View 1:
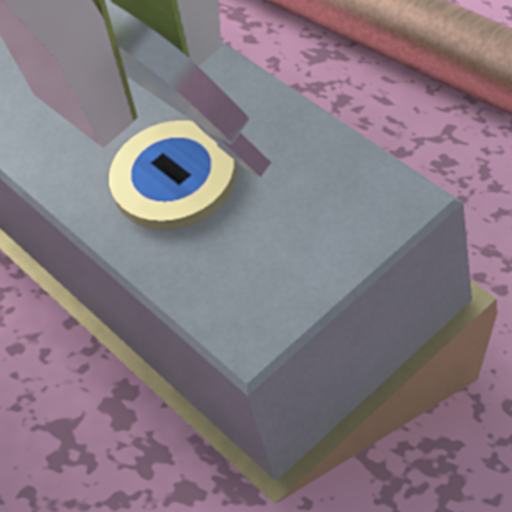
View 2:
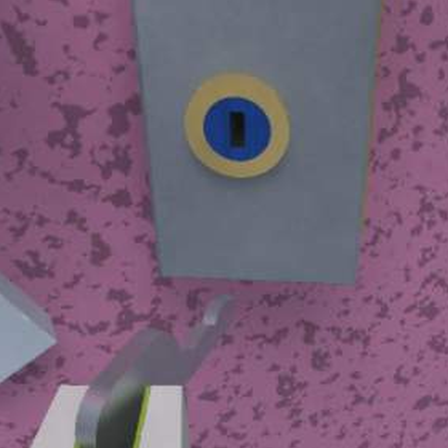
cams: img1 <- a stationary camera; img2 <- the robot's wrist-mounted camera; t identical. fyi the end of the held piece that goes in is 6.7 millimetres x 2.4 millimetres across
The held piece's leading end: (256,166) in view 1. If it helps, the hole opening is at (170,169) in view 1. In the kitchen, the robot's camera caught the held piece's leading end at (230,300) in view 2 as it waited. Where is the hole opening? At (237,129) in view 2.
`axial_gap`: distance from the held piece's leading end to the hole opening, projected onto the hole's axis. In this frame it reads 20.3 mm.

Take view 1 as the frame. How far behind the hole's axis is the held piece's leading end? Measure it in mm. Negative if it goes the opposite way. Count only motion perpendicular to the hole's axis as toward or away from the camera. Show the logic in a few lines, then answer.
View 1: tip at (256,166), hole at (170,169)
View 2: tip at (230,300), hole at (237,129)
Let g be the gap along the axis, d the offset away from view 1's camera, and s the offset to the right in view 1
s ≈ 11.7 mm
In view 1 it looks -3.2 mm out along the axis: 0.66 g + 0.75 d - 0.03 s = -3.2
In view 2 it looks 30.4 mm out along the axis: 0.42 g - 0.86 d + 0.28 s = 30.4
Solving: g = 20.3 mm, d = -21.6 mm
Answer: -21.6
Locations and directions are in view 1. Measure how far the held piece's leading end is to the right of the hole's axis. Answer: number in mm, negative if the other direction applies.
11.7
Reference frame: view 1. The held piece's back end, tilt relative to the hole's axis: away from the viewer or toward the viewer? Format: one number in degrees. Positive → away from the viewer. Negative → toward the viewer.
-12
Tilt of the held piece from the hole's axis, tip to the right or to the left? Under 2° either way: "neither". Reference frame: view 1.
right
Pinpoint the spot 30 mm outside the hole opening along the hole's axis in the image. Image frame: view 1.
(125,31)
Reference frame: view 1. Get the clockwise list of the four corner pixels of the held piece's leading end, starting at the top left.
(256,155), (267,162), (256,177), (246,169)
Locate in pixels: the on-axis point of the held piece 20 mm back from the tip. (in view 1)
(192,105)
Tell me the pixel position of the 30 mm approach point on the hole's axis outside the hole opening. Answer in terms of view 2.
(222,209)
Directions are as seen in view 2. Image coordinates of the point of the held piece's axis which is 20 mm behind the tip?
(180,364)
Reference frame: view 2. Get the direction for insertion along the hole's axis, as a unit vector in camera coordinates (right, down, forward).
[-0.04, -0.66, 0.75]
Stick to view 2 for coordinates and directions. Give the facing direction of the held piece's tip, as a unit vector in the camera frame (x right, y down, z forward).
[0.31, -0.62, 0.72]
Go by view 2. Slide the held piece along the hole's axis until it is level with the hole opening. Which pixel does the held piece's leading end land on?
(239,243)
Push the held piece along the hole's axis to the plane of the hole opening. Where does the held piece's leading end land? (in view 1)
(280,255)
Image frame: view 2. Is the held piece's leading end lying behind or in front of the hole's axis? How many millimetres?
24.2 mm behind
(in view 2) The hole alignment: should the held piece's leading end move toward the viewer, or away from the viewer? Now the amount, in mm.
24.2 mm toward
